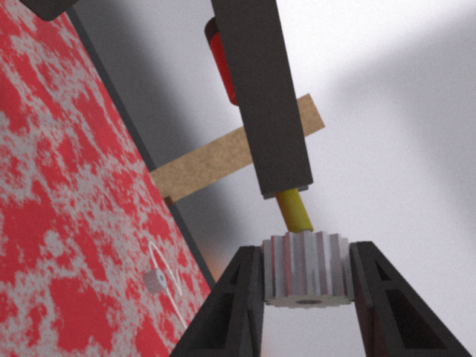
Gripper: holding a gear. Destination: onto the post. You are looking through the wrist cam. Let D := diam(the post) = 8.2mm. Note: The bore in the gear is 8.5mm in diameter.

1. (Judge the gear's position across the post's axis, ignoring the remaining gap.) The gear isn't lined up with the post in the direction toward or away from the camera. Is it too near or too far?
Too near

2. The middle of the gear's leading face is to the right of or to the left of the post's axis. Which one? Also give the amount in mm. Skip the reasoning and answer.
Left, 1 mm

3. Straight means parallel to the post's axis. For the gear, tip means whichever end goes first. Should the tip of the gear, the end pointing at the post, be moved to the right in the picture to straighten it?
No

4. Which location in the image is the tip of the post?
[302, 233]

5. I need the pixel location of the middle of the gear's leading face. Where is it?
[304, 244]

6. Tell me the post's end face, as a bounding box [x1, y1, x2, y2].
[290, 228, 313, 238]

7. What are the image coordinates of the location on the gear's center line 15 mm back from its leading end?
[307, 292]

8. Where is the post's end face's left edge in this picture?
[290, 237]

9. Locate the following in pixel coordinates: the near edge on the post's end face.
[301, 230]

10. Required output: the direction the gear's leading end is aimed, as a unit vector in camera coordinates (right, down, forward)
[0.01, -0.89, 0.45]

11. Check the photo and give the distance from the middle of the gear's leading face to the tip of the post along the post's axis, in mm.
4 mm

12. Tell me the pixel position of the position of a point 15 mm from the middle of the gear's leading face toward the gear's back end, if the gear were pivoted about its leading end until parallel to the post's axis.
[322, 289]

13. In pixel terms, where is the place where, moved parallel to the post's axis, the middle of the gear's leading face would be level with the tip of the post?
[299, 231]
